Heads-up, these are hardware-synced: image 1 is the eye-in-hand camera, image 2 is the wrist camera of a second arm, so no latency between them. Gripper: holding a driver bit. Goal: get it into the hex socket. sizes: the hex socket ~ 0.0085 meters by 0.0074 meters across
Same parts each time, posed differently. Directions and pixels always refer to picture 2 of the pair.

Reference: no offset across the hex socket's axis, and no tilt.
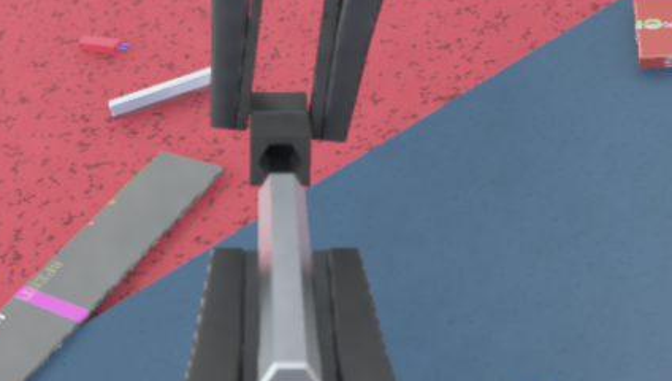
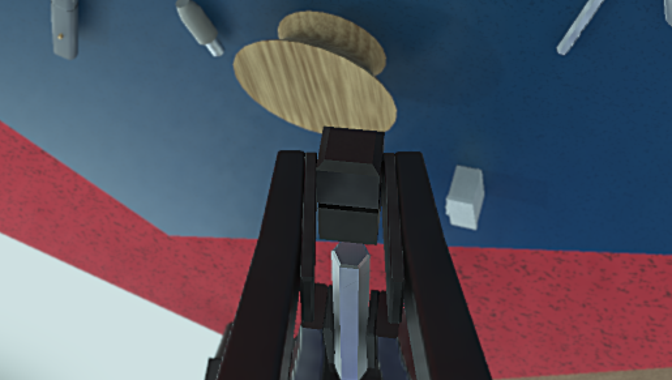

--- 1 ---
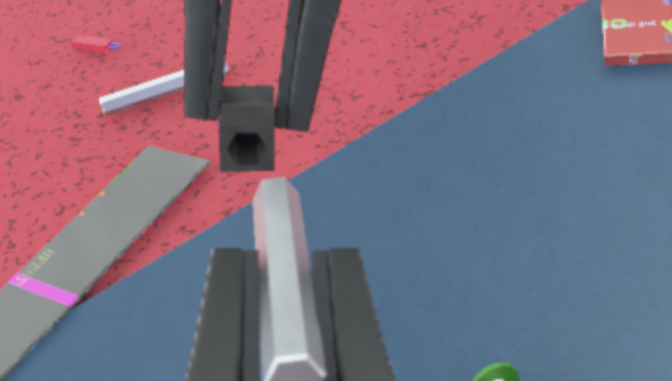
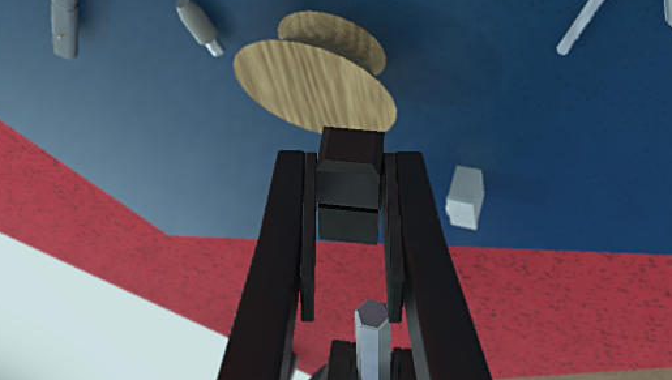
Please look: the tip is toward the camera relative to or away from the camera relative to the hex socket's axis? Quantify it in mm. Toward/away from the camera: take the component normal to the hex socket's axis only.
Toward, 5 mm
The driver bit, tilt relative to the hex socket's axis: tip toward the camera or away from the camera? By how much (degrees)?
Away, 2°
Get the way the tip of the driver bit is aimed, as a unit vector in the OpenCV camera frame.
[-0.05, -0.71, -0.71]

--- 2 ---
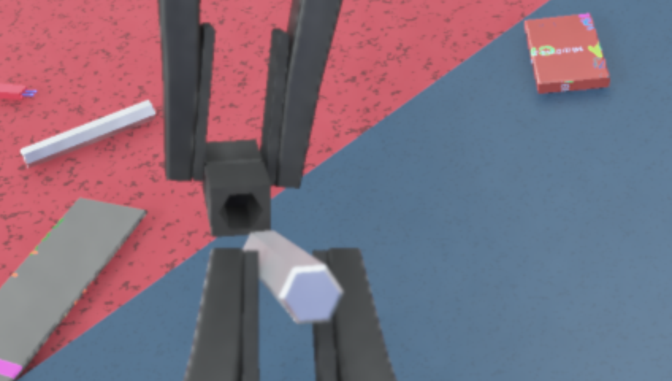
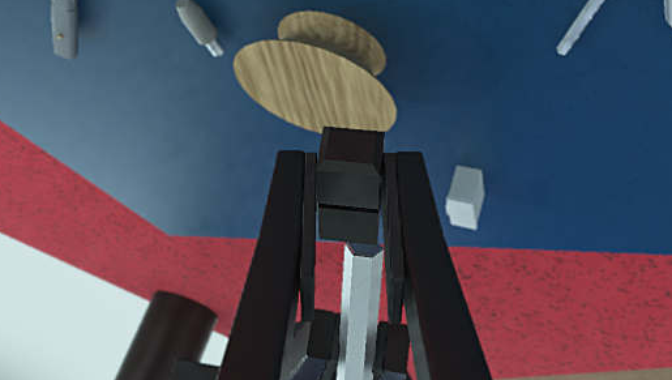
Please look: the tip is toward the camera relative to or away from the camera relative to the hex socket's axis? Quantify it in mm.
Away, 2 mm
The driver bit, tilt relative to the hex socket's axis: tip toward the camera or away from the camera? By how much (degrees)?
Away, 23°
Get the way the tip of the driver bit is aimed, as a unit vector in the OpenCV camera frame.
[0.04, -0.91, -0.42]

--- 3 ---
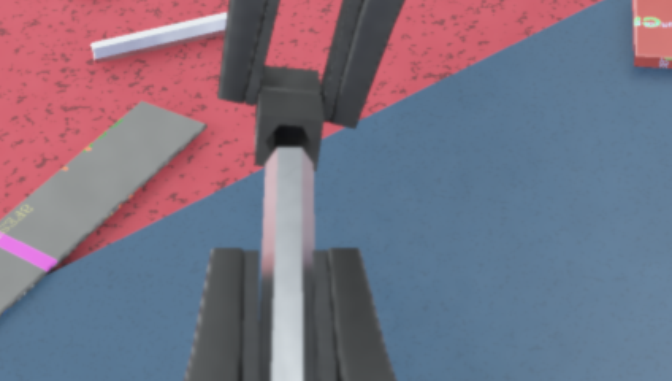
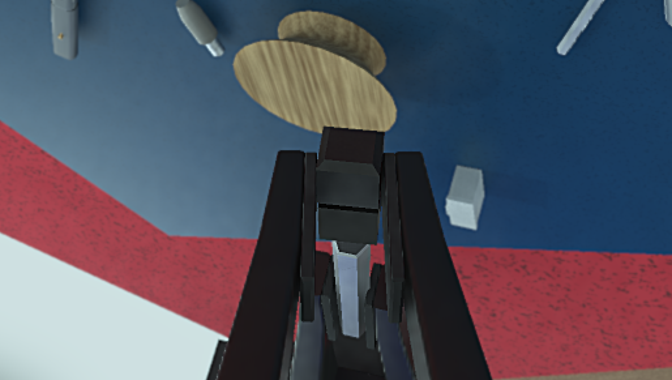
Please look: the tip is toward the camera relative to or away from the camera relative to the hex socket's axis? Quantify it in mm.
0 mm
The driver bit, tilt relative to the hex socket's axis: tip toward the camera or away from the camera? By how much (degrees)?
Toward, 10°
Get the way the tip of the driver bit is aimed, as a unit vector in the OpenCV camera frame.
[-0.05, -0.54, -0.84]

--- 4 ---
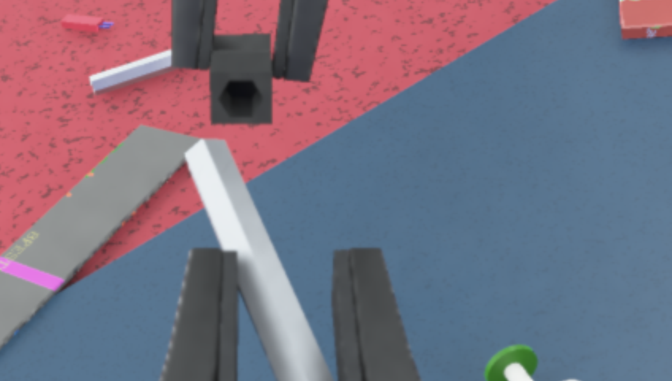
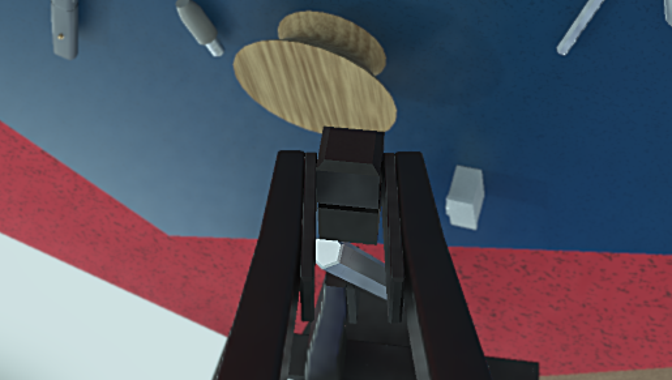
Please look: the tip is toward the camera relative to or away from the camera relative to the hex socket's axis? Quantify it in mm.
Away, 4 mm
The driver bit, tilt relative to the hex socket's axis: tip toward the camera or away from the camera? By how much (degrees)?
Toward, 19°
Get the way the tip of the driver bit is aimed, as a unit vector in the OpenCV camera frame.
[-0.40, -0.37, -0.84]

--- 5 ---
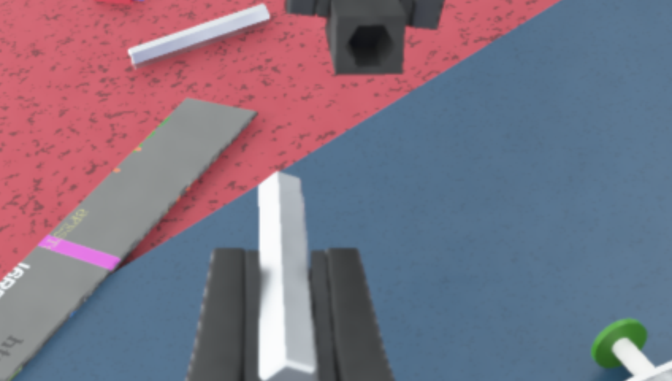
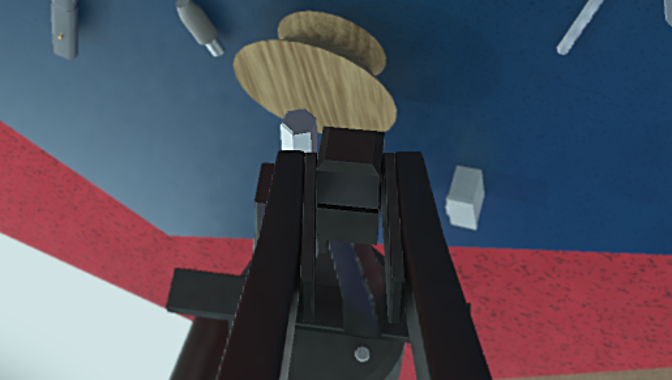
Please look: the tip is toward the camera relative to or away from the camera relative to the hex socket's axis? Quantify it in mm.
Away, 28 mm
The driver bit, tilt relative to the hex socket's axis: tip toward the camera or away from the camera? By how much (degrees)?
0°
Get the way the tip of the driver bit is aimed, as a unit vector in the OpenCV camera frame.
[-0.01, -0.68, -0.73]
